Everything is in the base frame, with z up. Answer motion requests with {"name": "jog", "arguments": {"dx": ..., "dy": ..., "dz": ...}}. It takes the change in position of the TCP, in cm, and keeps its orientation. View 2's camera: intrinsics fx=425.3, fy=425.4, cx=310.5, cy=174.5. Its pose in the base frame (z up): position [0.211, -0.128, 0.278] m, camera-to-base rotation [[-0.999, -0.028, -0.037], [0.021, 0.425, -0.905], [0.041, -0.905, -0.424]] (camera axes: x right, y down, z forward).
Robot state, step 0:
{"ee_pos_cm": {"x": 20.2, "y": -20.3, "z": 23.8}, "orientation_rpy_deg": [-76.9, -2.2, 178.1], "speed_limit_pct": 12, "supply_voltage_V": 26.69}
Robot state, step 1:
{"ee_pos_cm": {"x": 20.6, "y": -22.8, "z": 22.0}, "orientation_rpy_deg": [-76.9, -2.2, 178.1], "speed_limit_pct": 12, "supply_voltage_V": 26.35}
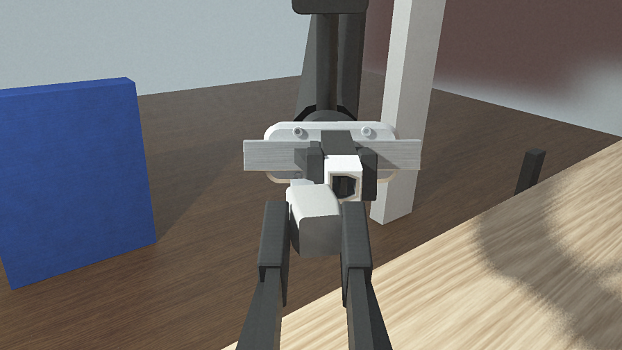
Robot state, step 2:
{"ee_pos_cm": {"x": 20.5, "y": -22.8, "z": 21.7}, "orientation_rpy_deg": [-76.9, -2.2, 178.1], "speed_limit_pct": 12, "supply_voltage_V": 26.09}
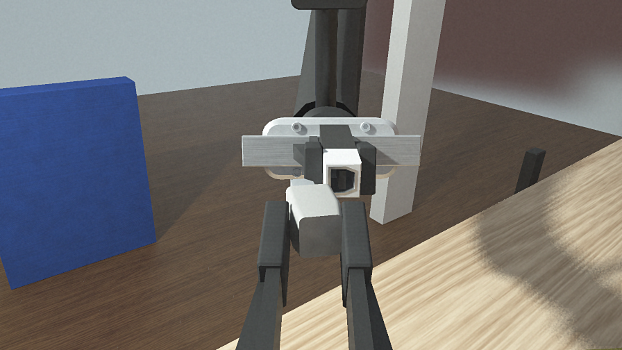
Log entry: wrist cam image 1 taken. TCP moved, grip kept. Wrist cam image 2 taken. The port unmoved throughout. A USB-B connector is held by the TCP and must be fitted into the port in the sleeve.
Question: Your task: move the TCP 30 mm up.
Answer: {"name": "jog", "arguments": {"dx": 0.0, "dy": 0.0, "dz": 3.0}}
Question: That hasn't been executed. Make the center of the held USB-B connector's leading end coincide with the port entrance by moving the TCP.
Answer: {"name": "jog", "arguments": {"dx": -1.3, "dy": -0.2, "dz": 0.3}}
